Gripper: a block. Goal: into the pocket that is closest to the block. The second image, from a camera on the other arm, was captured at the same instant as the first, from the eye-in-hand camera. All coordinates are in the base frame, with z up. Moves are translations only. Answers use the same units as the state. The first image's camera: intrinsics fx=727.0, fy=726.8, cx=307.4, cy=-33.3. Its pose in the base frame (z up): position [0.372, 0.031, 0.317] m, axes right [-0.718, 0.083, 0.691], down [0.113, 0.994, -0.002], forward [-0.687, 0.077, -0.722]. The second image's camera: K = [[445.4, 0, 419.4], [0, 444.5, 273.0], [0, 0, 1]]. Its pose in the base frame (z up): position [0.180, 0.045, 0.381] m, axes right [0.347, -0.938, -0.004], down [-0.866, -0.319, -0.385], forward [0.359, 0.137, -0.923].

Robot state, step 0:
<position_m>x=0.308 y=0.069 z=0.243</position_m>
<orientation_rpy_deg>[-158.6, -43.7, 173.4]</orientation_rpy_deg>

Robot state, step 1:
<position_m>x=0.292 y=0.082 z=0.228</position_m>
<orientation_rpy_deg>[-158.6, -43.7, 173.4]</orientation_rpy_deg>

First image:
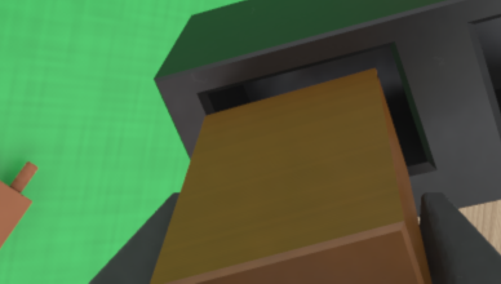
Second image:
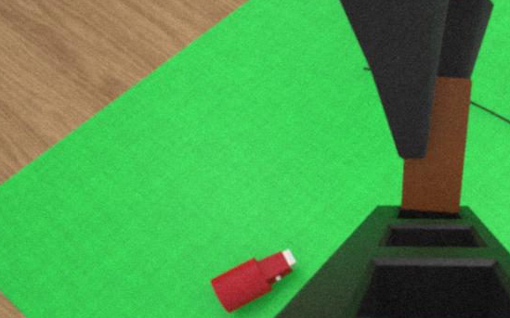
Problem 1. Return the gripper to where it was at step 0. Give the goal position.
x=0.308 y=0.069 z=0.243
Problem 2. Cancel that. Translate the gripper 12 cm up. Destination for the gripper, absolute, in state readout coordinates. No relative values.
x=0.292 y=0.082 z=0.348
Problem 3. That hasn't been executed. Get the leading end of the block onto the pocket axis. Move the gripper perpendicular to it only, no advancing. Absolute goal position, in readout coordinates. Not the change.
x=0.291 y=0.082 z=0.229
